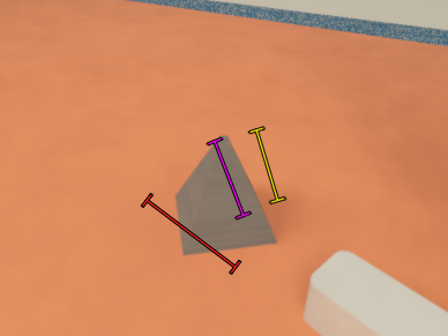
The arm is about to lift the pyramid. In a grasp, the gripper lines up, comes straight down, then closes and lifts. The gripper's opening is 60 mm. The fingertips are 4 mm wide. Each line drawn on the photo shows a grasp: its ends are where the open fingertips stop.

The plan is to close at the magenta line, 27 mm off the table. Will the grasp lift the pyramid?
Yes.
